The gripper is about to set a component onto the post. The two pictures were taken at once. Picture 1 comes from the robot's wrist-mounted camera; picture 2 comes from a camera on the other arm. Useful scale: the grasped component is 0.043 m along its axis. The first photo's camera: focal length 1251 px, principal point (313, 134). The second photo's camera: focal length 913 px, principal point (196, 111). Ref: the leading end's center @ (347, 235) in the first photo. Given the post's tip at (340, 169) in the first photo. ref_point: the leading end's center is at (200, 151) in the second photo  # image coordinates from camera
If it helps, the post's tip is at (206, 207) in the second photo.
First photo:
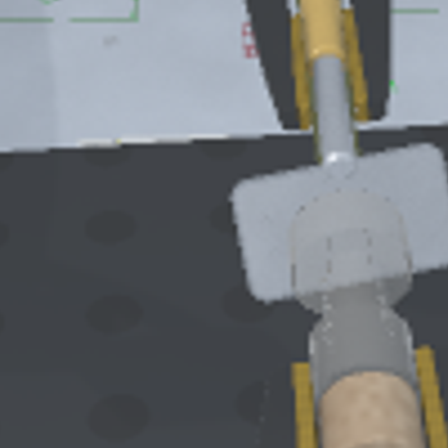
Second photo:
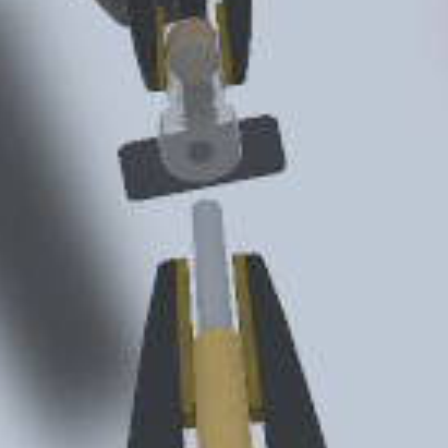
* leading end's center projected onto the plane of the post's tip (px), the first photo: (335, 143)
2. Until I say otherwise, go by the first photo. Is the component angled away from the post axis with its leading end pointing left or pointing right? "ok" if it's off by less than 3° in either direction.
ok
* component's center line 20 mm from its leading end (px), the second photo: (196, 95)
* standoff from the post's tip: 22 mm
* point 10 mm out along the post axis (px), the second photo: (203, 172)
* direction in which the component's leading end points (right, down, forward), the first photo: [-0.06, -0.59, 0.81]
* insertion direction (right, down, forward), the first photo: [-0.06, -0.59, 0.81]
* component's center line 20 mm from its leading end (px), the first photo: (359, 333)
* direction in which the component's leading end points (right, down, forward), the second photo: [0.05, 0.61, -0.79]
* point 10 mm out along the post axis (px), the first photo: (345, 208)
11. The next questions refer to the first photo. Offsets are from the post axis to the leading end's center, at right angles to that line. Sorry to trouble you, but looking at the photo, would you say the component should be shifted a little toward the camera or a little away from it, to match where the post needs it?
away
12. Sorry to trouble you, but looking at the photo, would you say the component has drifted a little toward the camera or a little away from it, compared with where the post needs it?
toward
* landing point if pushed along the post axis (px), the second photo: (206, 227)
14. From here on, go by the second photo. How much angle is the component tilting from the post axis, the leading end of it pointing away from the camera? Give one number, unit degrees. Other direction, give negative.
0.0
